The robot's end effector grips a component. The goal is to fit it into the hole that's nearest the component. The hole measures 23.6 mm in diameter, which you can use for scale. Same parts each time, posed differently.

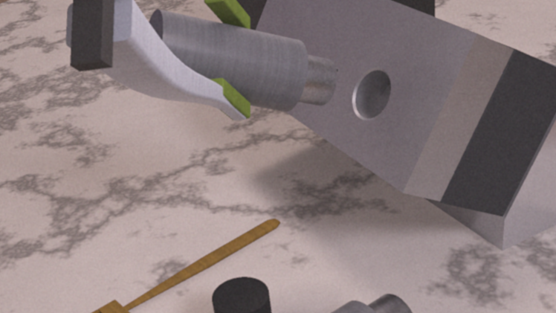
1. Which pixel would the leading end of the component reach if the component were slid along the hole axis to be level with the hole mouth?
(366, 96)
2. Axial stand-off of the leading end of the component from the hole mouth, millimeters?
26.1 mm

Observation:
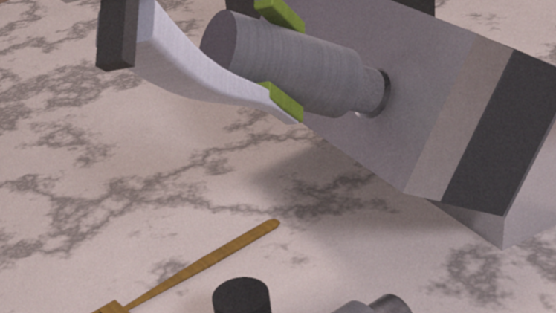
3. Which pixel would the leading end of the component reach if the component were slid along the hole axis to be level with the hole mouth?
(376, 93)
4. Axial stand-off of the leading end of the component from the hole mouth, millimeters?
4.3 mm

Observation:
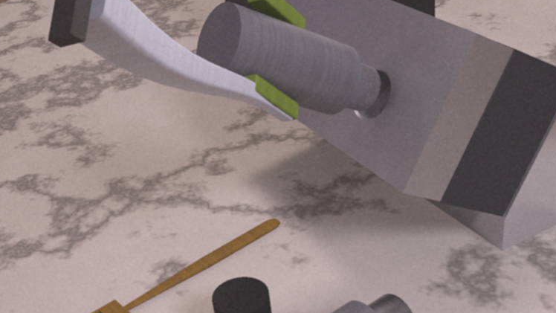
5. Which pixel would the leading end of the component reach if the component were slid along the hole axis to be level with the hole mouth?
(374, 92)
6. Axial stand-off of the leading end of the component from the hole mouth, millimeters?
6.5 mm

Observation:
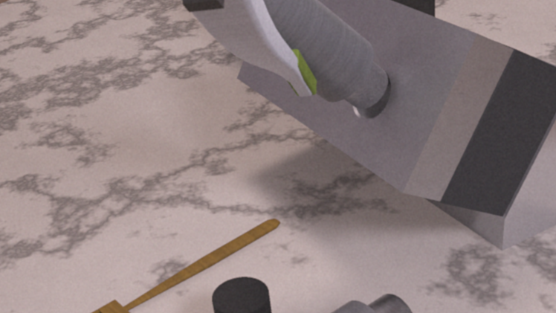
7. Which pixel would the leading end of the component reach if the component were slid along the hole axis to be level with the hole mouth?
(377, 91)
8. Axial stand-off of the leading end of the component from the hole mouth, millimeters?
4.7 mm
